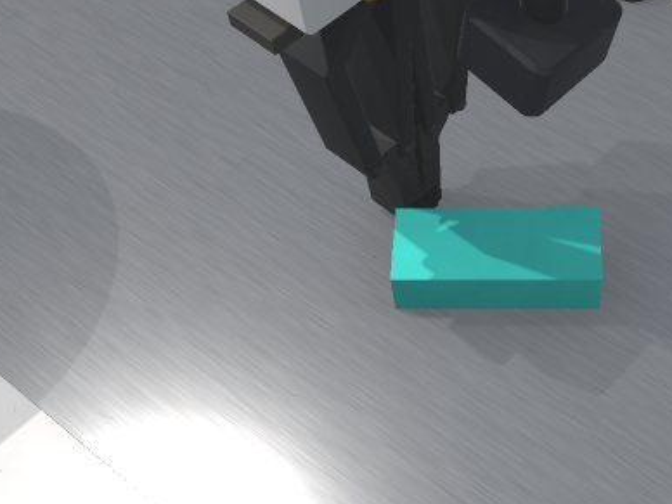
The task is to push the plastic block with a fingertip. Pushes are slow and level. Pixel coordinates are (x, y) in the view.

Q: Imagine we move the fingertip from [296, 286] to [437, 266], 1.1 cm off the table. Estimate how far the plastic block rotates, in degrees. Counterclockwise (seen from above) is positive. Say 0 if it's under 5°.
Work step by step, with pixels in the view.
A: In the view, it goes mostly right.
The center of mass is at [497, 258].
The push's line passes through the center of mass.
Pushing right, through the center of mass, slides it with almost no turn.
Answer: 0
